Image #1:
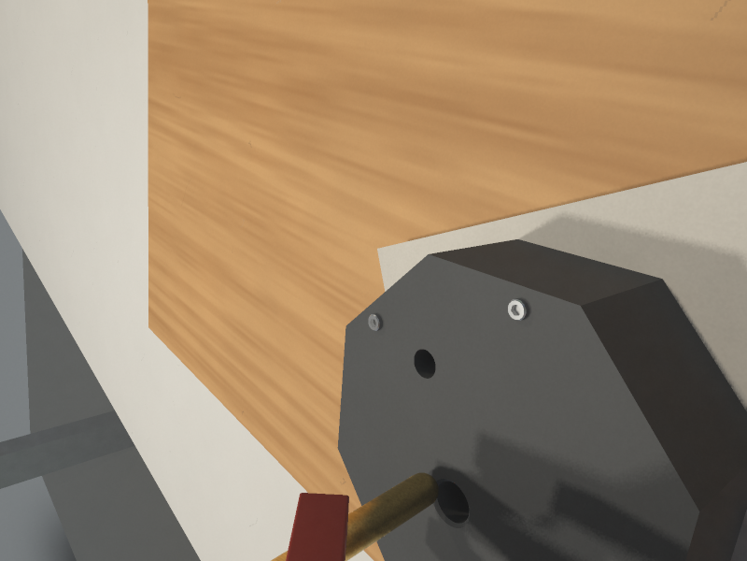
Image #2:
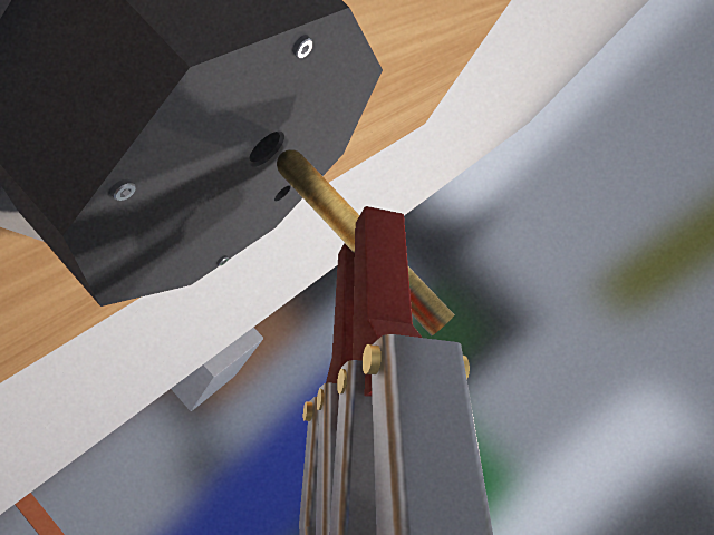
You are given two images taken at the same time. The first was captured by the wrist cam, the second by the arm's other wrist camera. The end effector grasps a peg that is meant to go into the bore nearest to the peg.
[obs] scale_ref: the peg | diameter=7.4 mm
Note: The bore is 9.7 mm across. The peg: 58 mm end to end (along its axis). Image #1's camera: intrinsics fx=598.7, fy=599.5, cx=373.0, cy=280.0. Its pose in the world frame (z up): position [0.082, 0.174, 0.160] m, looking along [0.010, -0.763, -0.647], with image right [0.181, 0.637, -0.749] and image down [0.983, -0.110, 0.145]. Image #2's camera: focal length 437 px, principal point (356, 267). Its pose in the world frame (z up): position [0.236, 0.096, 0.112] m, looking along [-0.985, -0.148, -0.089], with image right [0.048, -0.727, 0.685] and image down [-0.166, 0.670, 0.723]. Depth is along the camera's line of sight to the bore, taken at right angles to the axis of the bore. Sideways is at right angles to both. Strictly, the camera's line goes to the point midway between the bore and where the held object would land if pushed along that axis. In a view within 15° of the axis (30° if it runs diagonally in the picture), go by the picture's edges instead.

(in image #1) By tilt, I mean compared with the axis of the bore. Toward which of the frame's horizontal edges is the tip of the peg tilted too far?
Toward the top edge
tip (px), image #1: (432, 483)
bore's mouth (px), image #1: (450, 503)
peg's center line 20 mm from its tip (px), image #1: (368, 523)
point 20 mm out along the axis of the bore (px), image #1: (384, 541)
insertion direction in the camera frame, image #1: [0.75, -0.14, 0.65]
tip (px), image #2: (282, 154)
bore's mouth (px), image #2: (266, 149)
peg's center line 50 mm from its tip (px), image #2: (419, 300)
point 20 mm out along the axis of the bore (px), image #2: (322, 208)
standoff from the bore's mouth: 0.0015 m
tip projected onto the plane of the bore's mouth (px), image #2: (278, 150)
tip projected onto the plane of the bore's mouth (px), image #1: (437, 480)

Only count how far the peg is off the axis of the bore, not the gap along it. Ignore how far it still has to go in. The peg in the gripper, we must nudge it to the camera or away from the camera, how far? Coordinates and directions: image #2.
To the camera, 5.3 mm.

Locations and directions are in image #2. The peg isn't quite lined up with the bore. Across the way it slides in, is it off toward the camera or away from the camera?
away

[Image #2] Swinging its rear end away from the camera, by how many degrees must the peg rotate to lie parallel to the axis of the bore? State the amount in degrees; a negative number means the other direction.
3
